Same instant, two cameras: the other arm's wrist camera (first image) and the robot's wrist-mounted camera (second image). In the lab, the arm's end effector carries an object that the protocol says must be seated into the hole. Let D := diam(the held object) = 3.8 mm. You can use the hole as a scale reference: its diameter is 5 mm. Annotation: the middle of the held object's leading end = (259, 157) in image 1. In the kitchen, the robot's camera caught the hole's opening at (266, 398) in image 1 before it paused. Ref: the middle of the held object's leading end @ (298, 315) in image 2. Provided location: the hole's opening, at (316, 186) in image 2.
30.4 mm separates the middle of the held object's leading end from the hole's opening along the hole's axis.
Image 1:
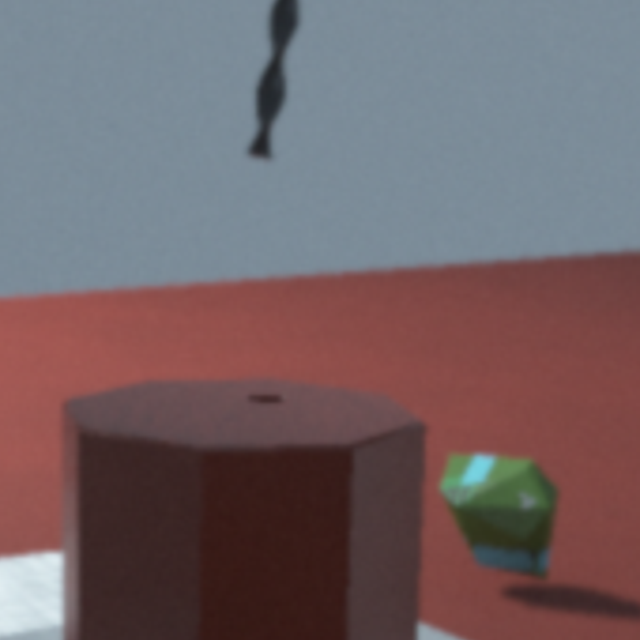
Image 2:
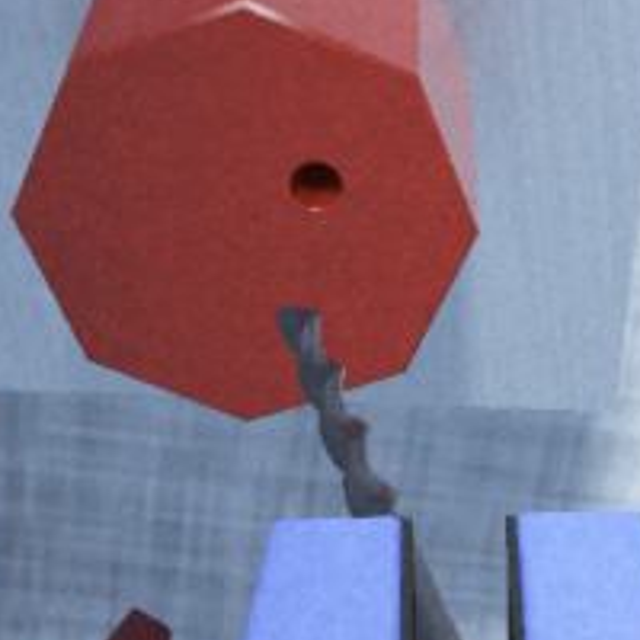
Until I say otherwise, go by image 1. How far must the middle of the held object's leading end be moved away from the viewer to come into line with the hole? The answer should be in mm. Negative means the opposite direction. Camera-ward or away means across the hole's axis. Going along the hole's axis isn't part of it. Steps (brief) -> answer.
Image 1: leading end at (259, 157), hole at (266, 398)
Image 2: leading end at (298, 315), hole at (316, 186)
Let g be the gap along the axis, d the offset away from image 1's camera, and s the offset to the right in image 1
s ≈ -1.7 mm
In image 1 it looks 30.2 mm out along the axis: 0.98 g + 0.19 d = 30.2
In image 2 it looks 10.7 mm out along the axis: 0.43 g - 0.78 d + 0.45 s = 10.7
Solving: g = 30.4 mm, d = 2.1 mm
=> -2.1
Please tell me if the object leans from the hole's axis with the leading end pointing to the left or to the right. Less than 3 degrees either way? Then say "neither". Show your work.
Leading end at (259, 157)
10 mm back along its center line: (273, 79)
If it were straight, that would be at (261, 76)
The difference has a component of 12.3 px to the right
At about 8.02 px/mm, that's 12.3 / 8.02 = 1.5 mm
Its rear end leans asin(1.5 / 10) = 9° that way, so its leading end points to the left
=> Left
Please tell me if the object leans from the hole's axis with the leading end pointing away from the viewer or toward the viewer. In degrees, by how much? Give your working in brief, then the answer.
If it were straight, the object would be seen about 86° from end-on
It's seen about 96° from end-on
Its rear end leans 96 - 86 = 10° away from the viewer, so its leading end points toward the viewer
=> 10 degrees toward
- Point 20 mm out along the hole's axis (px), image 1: (270, 241)
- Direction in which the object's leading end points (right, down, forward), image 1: [-0.18, 0.98, -0.01]
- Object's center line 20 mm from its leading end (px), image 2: (345, 431)
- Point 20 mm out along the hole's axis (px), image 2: (306, 284)
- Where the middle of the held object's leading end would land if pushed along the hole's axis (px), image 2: (314, 160)
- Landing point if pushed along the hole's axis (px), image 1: (253, 395)
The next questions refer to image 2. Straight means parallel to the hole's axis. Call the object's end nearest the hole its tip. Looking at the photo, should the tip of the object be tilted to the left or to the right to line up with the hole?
To the right.
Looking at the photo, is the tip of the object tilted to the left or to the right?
To the left.
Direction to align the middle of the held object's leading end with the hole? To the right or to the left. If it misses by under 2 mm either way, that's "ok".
ok
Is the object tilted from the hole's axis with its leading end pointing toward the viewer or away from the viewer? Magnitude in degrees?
4 degrees away
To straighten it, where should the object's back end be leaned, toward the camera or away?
It should be leaned away from the camera.
